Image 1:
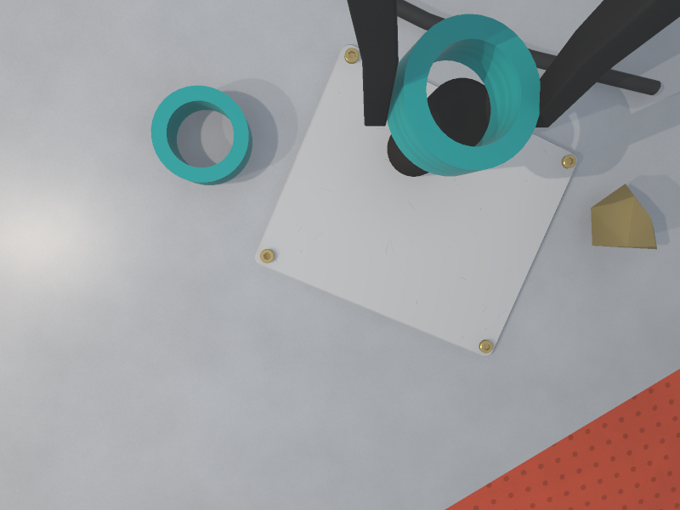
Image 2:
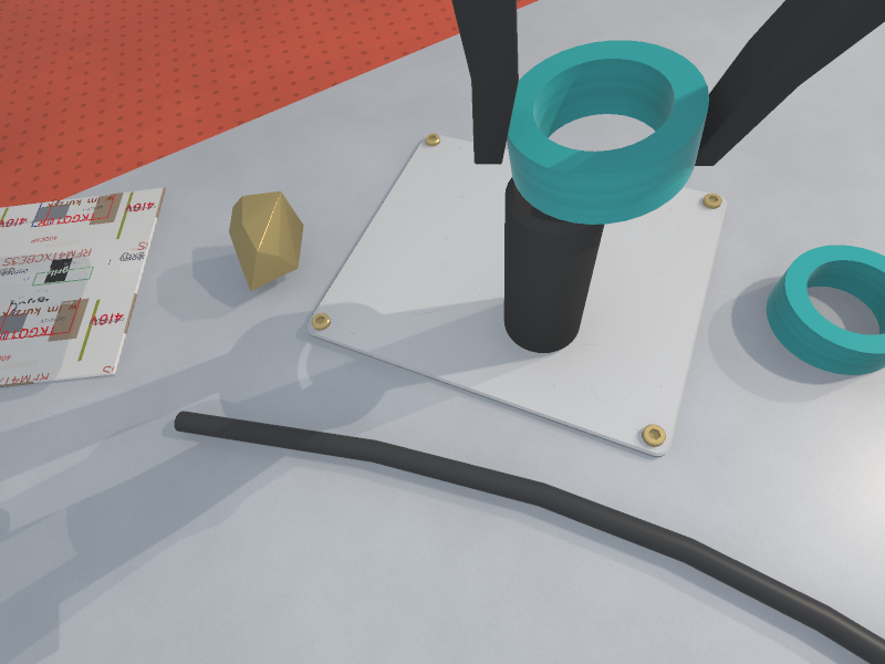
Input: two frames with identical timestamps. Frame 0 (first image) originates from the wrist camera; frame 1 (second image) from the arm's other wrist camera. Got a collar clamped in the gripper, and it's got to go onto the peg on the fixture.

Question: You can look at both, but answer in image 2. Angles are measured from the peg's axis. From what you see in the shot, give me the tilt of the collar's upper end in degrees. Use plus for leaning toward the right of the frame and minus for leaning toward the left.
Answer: -7°
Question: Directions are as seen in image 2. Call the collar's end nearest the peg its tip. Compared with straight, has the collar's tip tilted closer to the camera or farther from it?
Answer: Farther from the camera.
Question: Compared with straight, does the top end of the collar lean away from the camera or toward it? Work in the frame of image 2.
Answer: toward
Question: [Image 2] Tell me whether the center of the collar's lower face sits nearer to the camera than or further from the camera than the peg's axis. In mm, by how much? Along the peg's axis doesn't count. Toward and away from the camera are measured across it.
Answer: 2.1 mm further
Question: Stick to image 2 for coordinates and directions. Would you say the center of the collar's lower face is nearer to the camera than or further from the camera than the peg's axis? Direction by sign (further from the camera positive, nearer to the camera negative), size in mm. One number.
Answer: +2.1
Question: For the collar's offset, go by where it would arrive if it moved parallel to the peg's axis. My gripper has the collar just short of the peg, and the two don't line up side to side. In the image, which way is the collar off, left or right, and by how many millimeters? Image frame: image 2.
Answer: Right, 8.4 mm
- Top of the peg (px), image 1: x=465, y=116
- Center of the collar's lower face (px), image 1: x=449, y=108
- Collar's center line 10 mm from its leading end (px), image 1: x=466, y=98
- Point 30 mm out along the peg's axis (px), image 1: x=512, y=86
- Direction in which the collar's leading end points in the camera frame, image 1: [-0.22, -0.07, 0.97]
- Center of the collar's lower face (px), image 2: x=599, y=156
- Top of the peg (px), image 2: x=557, y=188
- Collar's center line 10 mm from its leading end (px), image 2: x=600, y=120
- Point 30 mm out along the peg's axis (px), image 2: x=571, y=75
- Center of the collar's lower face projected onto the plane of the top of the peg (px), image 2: x=593, y=185
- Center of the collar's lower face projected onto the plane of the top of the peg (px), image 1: x=439, y=116
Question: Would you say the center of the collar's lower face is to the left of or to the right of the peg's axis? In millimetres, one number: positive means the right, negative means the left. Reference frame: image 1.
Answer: -8.6
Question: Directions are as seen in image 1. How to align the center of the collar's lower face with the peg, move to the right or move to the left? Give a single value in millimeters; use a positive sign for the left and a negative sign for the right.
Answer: -8.6
